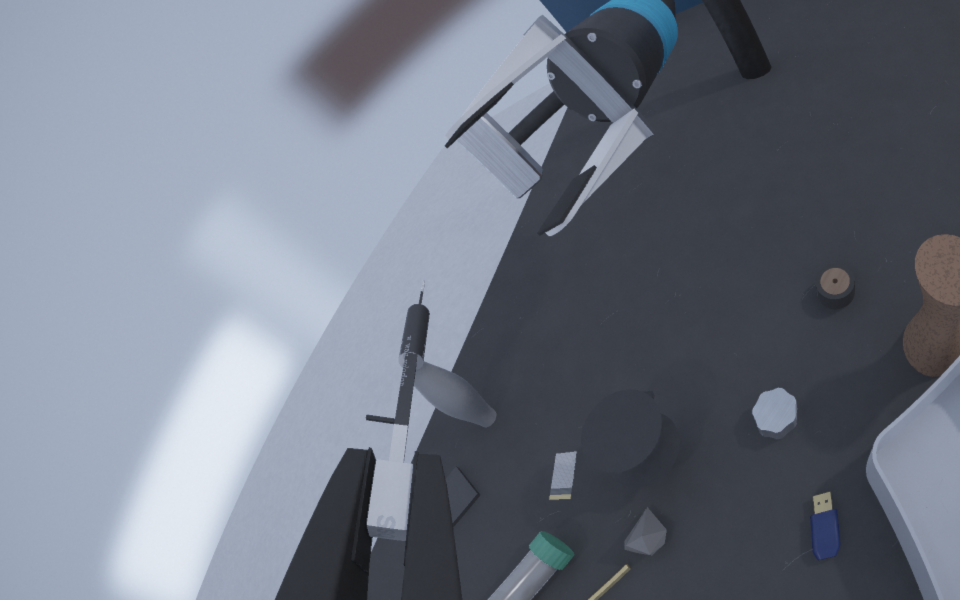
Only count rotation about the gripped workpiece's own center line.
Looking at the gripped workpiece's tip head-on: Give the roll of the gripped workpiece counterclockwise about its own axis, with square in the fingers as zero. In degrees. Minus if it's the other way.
7

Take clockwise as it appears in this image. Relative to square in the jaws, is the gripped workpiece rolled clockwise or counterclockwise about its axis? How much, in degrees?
7° clockwise
